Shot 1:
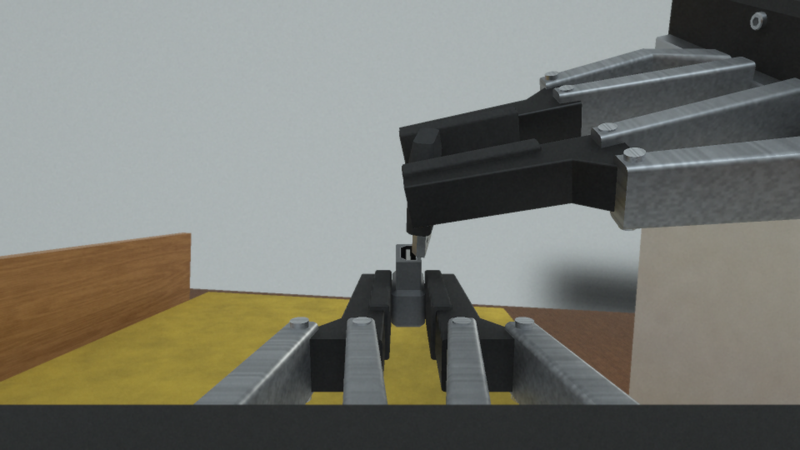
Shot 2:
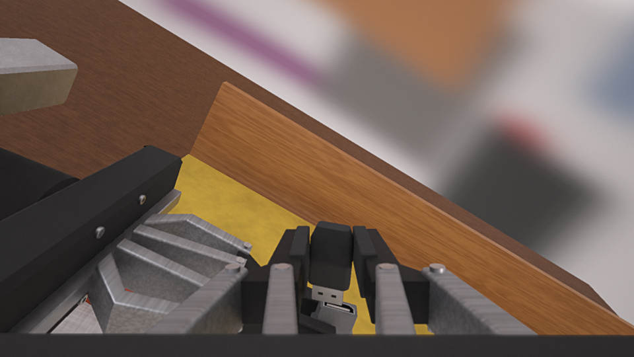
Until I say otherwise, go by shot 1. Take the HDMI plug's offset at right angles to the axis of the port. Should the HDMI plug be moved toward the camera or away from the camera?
away from the camera
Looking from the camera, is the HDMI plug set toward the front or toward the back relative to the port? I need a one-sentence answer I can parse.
It is set toward the front.
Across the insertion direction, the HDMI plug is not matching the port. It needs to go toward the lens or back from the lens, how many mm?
Back from the lens, 7.0 mm.
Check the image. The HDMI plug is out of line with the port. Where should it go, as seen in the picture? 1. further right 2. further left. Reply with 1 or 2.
2
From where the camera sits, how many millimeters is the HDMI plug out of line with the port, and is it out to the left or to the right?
4.4 mm, to the right
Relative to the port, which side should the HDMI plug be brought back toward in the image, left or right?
Left
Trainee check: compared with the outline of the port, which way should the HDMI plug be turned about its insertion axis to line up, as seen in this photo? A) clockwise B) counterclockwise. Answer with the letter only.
B
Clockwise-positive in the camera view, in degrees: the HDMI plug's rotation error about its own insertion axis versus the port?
11.8°
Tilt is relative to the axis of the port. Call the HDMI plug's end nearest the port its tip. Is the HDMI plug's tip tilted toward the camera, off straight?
No.
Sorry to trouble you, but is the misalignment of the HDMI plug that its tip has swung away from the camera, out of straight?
Yes
